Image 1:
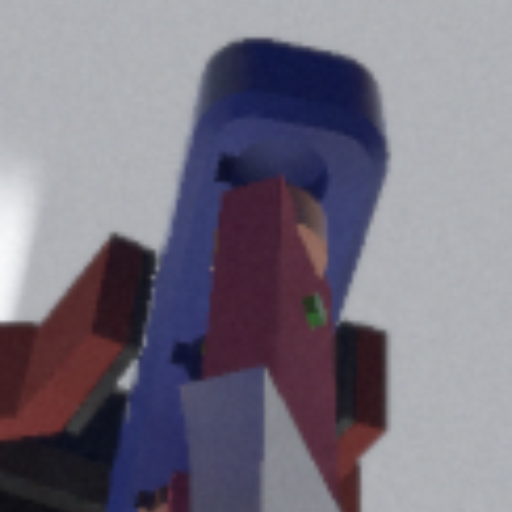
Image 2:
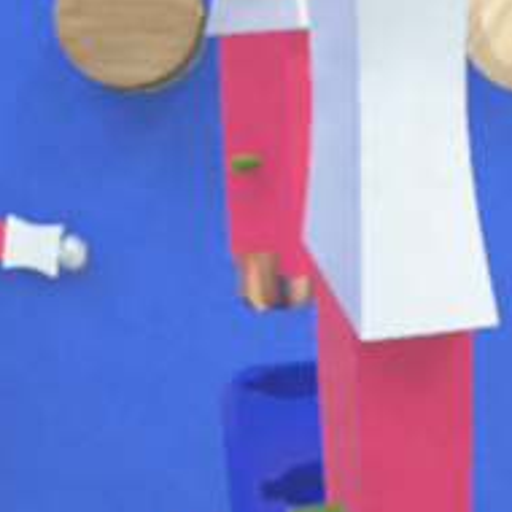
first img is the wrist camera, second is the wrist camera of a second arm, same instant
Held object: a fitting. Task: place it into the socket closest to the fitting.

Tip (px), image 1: (278, 212)
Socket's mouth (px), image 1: (279, 179)
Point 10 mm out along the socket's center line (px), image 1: (278, 228)
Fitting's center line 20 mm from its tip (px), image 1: (275, 330)
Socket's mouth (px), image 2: (294, 381)
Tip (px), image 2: (282, 300)
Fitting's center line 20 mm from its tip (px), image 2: (274, 163)
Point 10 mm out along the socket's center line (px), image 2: (290, 317)
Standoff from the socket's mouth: 11.5 mm
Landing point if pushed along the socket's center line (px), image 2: (287, 374)
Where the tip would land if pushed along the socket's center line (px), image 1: (279, 156)

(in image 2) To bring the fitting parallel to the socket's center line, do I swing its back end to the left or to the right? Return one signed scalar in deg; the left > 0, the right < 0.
-0.5

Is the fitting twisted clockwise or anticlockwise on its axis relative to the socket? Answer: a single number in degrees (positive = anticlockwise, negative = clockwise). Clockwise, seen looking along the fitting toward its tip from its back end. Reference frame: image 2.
32.7

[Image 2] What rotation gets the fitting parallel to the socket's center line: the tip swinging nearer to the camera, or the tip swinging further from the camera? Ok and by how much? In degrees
Further, 0.2 degrees

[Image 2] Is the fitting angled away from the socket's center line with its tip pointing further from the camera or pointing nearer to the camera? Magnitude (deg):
Nearer, 0.2 degrees

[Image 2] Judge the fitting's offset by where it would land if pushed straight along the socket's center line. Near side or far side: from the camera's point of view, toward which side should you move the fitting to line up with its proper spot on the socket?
Near side

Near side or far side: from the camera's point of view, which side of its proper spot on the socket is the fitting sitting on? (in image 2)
Far side

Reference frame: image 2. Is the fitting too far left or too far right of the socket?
left

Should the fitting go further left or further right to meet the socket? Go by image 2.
right
